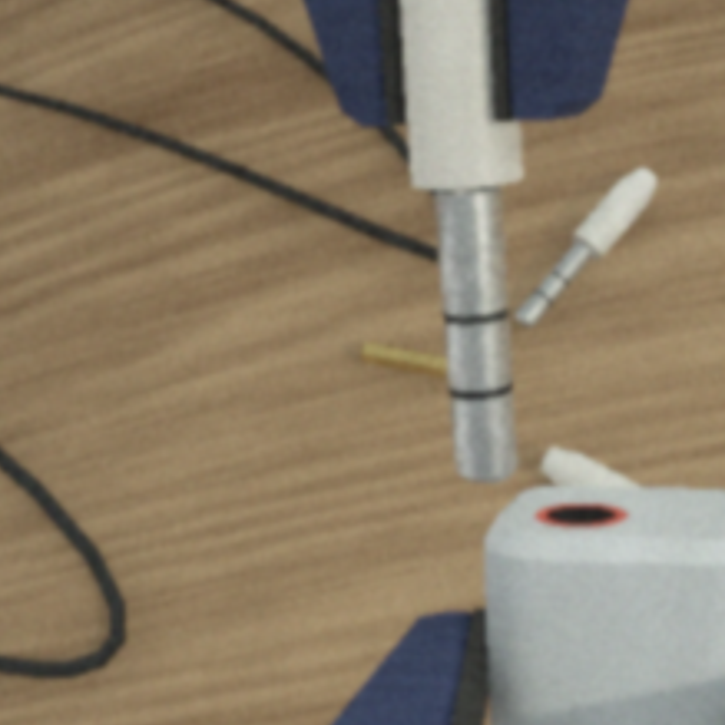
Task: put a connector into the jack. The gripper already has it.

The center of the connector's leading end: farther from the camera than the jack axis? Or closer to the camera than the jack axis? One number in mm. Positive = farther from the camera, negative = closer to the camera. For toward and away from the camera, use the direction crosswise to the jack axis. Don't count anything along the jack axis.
5.0
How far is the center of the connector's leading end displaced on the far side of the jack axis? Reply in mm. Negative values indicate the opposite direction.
5.0
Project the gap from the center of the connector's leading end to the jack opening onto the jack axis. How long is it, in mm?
2.9 mm
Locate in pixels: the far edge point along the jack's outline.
[579, 505]
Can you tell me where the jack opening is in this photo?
[581, 515]
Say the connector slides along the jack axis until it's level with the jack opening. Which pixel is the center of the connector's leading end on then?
[487, 503]
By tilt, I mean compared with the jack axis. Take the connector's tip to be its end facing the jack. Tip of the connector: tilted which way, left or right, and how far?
3° to the right
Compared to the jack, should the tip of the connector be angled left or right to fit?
Left.
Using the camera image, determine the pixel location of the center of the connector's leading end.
[487, 476]
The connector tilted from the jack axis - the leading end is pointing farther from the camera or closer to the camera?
Farther
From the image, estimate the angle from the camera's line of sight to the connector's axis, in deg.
70
